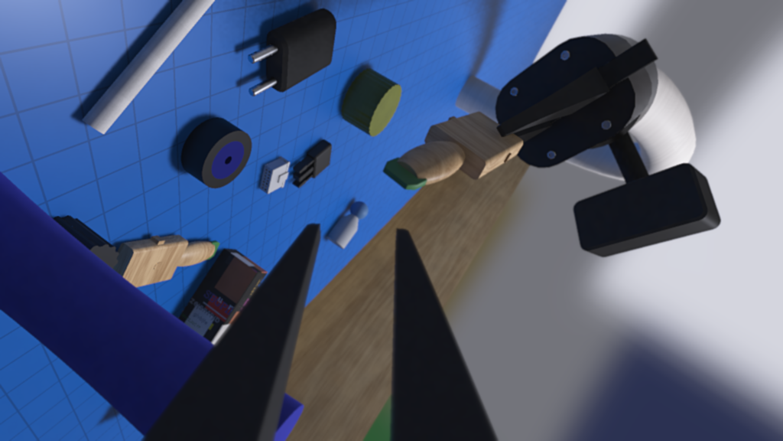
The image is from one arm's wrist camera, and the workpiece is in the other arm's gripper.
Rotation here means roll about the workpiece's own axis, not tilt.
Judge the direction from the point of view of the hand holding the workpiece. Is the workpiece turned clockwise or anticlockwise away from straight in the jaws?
clockwise
